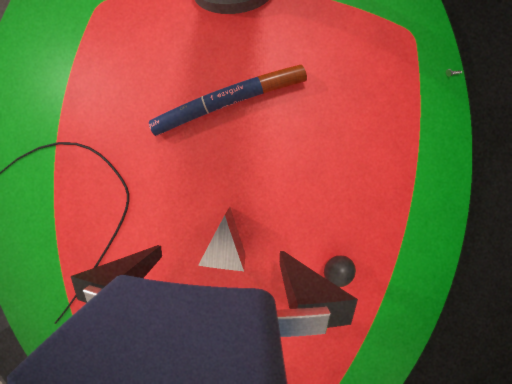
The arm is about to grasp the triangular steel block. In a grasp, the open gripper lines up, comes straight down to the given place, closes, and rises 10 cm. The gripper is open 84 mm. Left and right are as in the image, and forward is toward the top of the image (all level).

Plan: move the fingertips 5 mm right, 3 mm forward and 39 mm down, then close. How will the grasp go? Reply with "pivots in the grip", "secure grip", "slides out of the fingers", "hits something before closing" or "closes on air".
secure grip

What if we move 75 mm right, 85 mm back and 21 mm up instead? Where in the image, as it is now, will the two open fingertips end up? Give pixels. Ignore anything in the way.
[265, 361] and [365, 349]

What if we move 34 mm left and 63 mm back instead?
[138, 313] and [233, 326]
